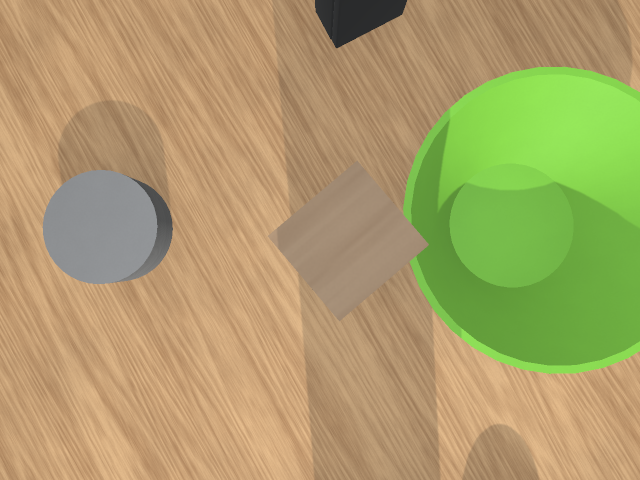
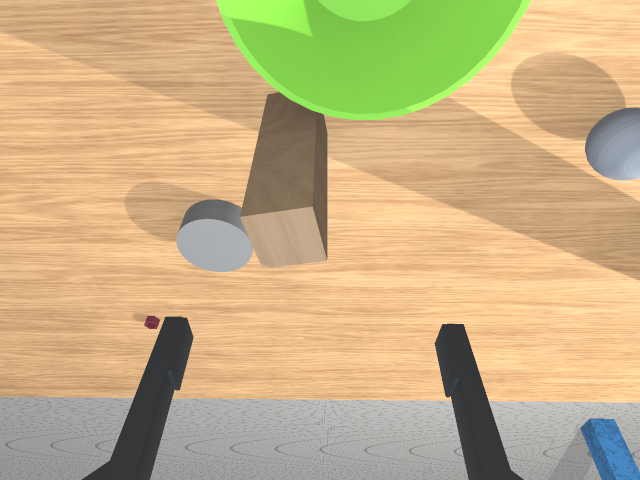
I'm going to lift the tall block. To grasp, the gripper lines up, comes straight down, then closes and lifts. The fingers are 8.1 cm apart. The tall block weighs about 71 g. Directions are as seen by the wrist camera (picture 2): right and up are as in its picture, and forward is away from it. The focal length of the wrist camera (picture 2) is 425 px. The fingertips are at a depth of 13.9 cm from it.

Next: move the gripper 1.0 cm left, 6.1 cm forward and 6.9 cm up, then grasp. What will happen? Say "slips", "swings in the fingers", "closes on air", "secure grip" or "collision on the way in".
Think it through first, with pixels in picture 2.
Open fingertips: [208, 153] and [380, 158]
Their height above the table: 7.8 cm
Way in: clear.
The fingers overlap it by 3.6 cm from their tips.
They meet a corner or a slope.
That's too steep for friction to hold.
Answer: slips
